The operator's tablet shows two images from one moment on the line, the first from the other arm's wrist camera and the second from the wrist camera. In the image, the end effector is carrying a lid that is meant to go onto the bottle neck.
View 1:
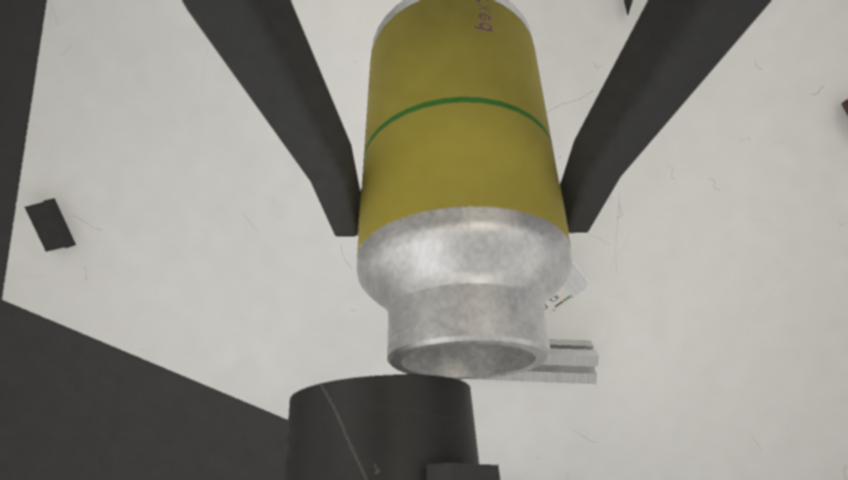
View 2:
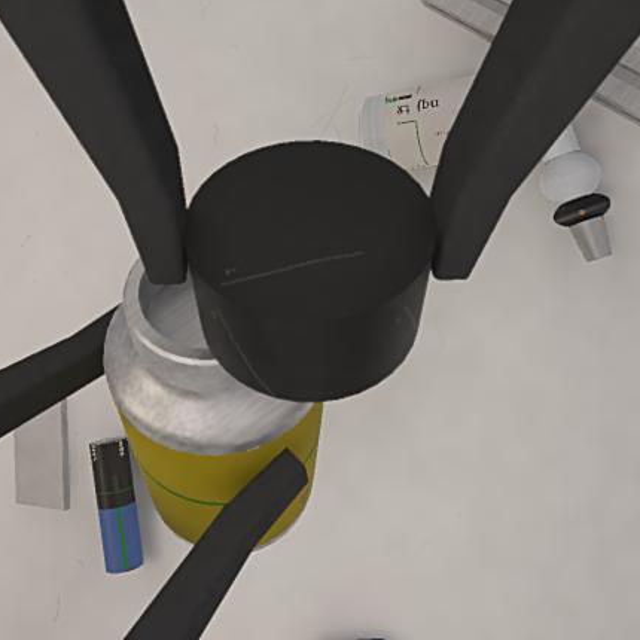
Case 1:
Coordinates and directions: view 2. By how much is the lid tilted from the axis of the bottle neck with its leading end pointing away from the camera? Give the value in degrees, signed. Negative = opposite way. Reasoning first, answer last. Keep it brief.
If it were straight, the lid would be seen about 36° from end-on
It's seen about 38° from end-on
Its rear end leans 38 - 36 = 2° away from the camera, so its leading end points toward the camera
Final answer: -2
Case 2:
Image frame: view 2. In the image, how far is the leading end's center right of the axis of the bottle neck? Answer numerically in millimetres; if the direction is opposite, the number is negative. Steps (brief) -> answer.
Leading end at (309, 308), bottle neck at (210, 287)
Gap along the axis ≈ 5.0 mm
Pushed straight on, it lands at (307, 323)
Its miss has a component of 96.4 px right
Scale that way ≈ 5.1 px/mm
Offset = 96.4 / 5.1 = 18.9 mm
Final answer: 18.9
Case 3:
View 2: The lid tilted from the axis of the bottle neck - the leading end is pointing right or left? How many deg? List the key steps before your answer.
Leading end at (309, 308)
20 mm back along its center line: (308, 233)
If it were straight, that would be at (314, 237)
The difference has a component of 5.5 px left
At about 6.1 px/mm, that's 5.5 / 6.1 = 0.9 mm
Its rear end leans asin(0.9 / 20) = 3° that way, so its leading end points right
Final answer: Right, 3 deg
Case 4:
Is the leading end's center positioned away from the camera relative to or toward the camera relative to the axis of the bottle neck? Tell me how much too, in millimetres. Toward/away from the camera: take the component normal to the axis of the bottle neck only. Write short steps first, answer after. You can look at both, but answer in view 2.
View 2: leading end at (309, 308), bottle neck at (210, 287)
View 1: leading end at (382, 395), bottle neck at (468, 362)
Let g be the gap along the axis, d the offset away from view 2's camera, and s the offset to the right in view 2
s ≈ 18.9 mm
In view 2 it looks -5.9 mm out along the axis: 0.61 g + 0.79 d - 0.09 s = -5.9
In view 1 it looks 6.5 mm out along the axis: 0.97 g + 0.17 d + 0.17 s = 6.5
Solving: g = 5.0 mm, d = -9.2 mm
Final answer: Toward, 9.2 mm
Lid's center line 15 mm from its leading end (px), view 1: (384, 468)
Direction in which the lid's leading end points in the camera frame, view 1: [-0.08, -0.87, 0.48]
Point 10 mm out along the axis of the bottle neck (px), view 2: (207, 255)
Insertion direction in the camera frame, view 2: [0.00, 0.61, 0.79]
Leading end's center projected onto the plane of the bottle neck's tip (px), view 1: (382, 372)
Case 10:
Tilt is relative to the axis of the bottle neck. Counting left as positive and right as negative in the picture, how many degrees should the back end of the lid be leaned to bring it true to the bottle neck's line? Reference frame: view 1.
4°
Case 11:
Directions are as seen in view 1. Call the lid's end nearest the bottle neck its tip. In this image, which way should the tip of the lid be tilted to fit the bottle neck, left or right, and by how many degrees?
Right, 4 degrees
